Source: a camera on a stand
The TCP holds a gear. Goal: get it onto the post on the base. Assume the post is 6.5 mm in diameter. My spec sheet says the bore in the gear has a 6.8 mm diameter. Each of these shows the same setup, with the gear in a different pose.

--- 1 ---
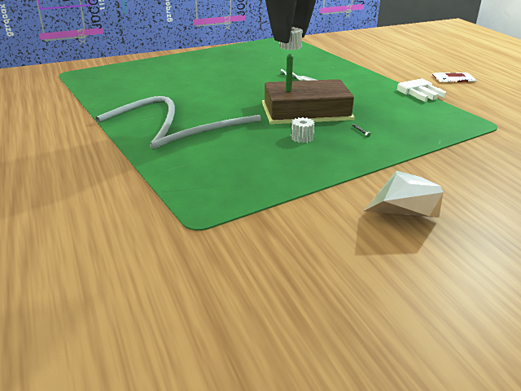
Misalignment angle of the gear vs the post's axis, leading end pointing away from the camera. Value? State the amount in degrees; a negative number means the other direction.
0.0

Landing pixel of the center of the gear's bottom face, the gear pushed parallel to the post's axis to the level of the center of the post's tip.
(290, 54)

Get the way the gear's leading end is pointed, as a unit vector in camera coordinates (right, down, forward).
[-0.01, 0.85, 0.53]

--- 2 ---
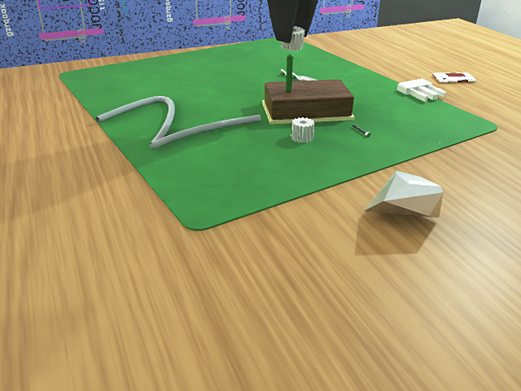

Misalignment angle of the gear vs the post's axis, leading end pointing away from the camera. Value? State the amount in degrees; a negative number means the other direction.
6.2

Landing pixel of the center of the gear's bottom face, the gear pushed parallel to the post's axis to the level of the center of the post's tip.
(291, 54)

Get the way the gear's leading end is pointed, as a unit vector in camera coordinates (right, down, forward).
[-0.06, 0.78, 0.62]

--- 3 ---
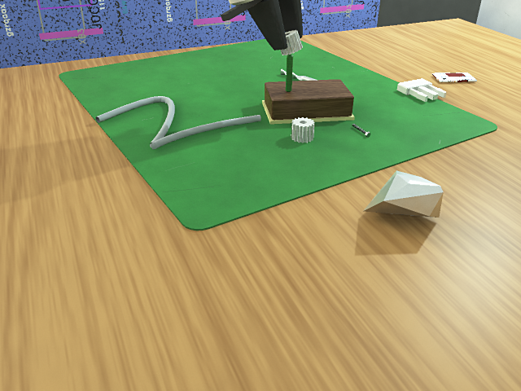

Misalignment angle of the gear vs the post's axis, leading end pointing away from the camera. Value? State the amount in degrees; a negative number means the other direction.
-2.1

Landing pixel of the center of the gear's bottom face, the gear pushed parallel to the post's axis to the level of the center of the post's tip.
(292, 55)

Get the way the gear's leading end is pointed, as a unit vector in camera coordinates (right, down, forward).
[0.35, 0.82, 0.45]

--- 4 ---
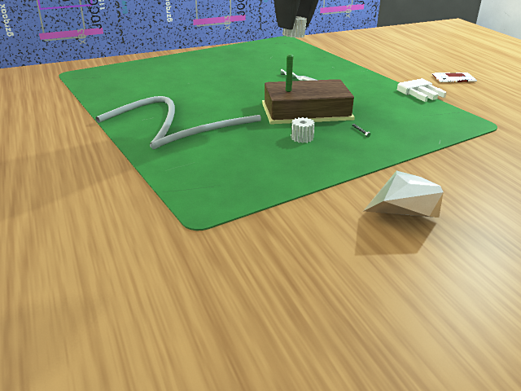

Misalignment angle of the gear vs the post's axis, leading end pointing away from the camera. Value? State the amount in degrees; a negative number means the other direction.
-5.4

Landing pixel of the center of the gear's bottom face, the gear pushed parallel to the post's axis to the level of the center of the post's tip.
(292, 55)

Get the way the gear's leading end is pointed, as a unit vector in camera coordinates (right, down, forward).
[-0.09, 0.89, 0.45]

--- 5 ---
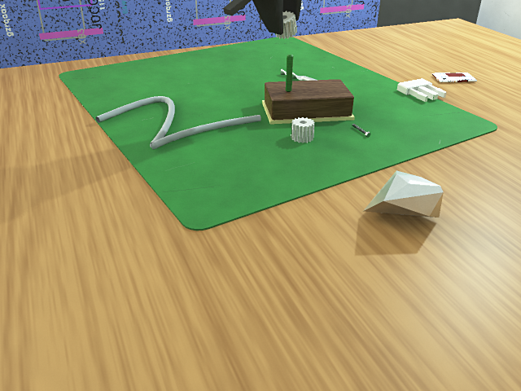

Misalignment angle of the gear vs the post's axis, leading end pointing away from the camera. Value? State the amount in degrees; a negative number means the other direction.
16.9

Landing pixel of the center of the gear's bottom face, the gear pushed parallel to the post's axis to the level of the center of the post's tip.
(285, 54)

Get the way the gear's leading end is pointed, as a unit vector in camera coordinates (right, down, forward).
[0.18, 0.65, 0.74]

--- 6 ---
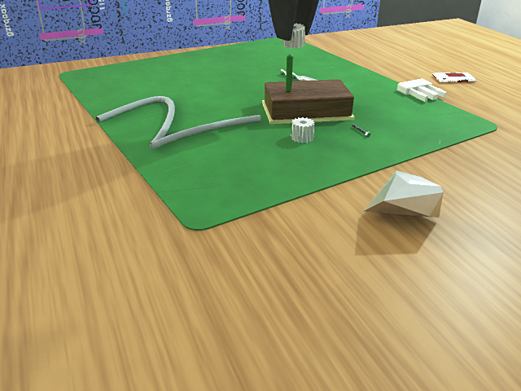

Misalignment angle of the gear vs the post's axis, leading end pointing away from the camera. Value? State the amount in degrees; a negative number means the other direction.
6.4

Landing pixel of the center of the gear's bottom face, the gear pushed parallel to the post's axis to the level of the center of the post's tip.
(293, 55)

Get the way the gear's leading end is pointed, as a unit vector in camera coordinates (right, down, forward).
[0.09, 0.78, 0.62]

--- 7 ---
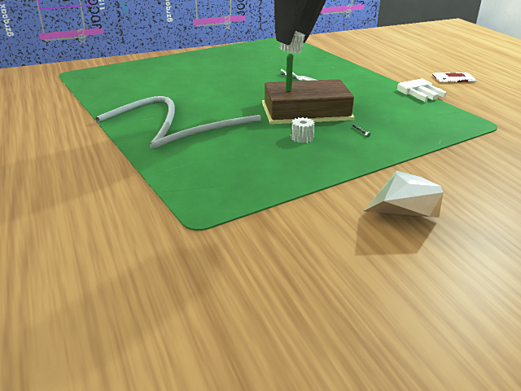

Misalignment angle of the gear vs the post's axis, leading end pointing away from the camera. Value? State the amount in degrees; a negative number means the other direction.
-3.0

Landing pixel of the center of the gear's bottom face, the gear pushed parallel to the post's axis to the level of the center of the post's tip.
(290, 53)

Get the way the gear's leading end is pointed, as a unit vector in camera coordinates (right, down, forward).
[-0.19, 0.85, 0.49]

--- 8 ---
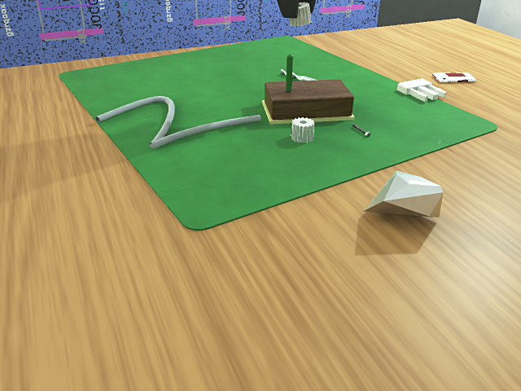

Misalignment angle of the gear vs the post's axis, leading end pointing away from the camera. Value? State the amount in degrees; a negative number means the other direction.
3.1

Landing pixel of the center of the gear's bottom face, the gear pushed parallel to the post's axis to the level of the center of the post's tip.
(299, 49)

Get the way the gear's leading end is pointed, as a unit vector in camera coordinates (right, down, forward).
[0.18, 0.81, 0.56]
